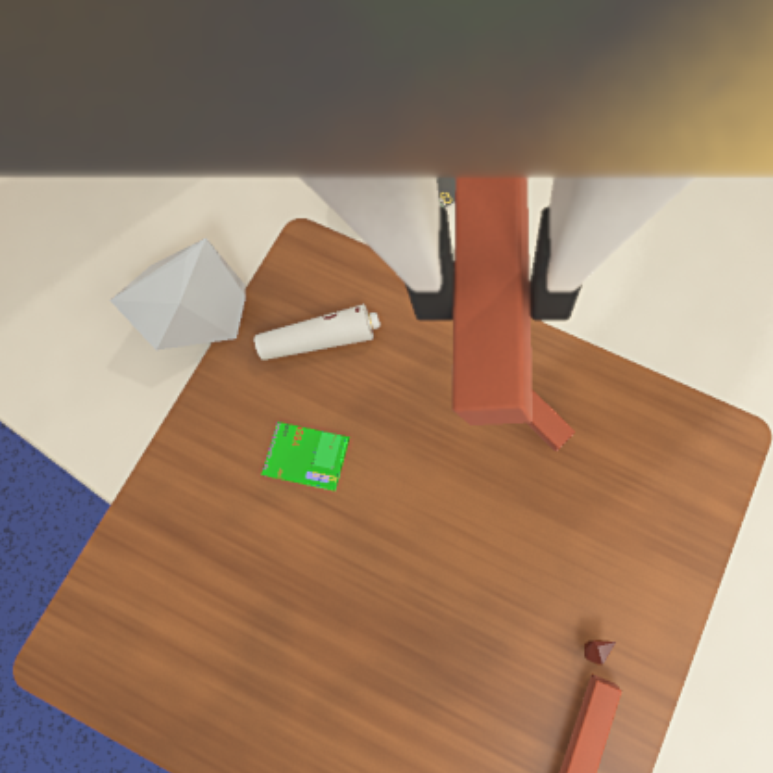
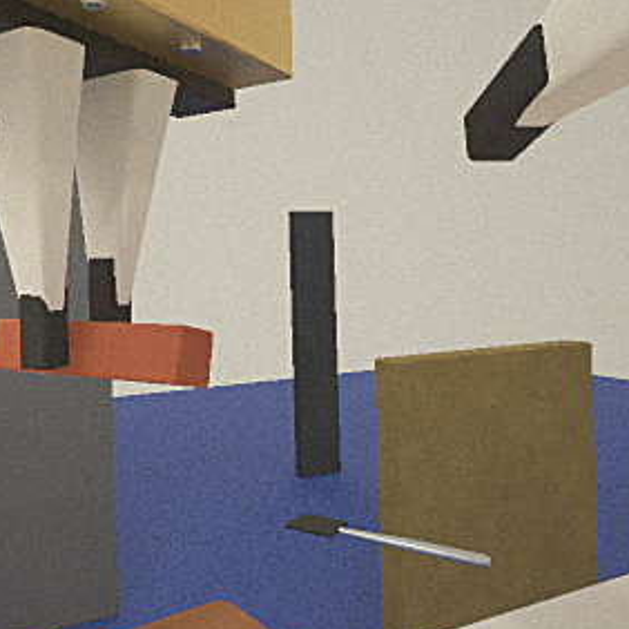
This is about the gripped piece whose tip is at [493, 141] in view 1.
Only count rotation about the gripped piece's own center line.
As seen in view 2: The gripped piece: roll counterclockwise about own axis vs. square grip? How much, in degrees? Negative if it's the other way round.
-12
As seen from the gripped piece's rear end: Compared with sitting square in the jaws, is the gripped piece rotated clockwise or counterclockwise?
Counterclockwise
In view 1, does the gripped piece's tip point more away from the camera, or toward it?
Away
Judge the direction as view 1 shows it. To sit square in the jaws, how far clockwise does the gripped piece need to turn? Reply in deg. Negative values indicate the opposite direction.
12
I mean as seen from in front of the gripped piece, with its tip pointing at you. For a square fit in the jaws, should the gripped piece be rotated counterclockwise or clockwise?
Counterclockwise
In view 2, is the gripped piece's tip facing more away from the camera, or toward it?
Toward
